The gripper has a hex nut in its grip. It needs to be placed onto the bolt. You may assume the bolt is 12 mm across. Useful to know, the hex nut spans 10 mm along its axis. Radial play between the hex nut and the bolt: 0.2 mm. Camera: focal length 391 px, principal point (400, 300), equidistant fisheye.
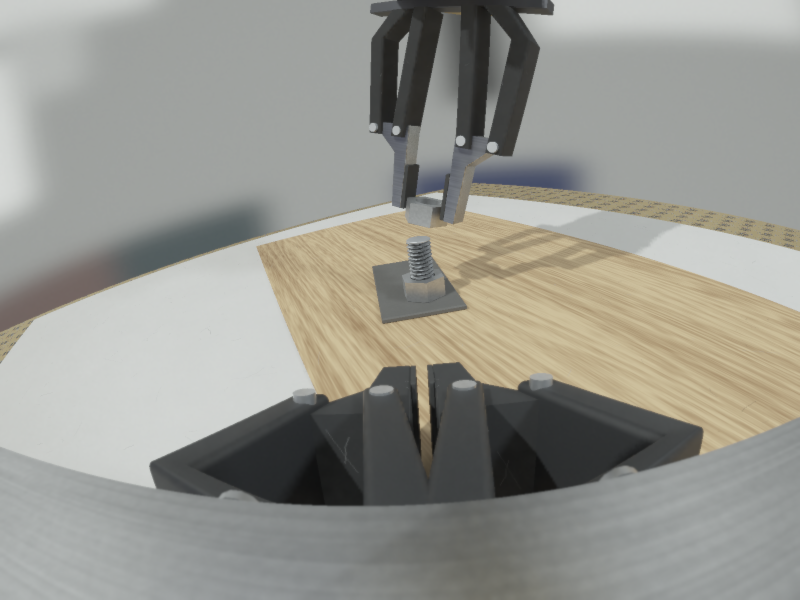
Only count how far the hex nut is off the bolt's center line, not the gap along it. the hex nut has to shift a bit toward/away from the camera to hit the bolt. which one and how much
toward, 8.3 mm

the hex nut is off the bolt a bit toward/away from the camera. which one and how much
away, 8.3 mm

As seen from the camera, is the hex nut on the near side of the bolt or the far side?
far

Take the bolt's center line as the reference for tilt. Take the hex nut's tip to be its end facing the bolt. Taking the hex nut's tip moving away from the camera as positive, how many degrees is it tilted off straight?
4°

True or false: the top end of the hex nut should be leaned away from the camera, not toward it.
True

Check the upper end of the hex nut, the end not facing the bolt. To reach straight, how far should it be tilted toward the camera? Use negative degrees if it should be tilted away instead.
-4°

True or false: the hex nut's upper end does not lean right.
false

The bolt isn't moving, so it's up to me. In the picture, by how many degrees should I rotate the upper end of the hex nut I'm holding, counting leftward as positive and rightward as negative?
14°

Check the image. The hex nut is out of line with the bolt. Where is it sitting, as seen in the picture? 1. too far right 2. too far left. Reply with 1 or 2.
1

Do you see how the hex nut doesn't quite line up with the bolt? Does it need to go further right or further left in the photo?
It needs to go further left.
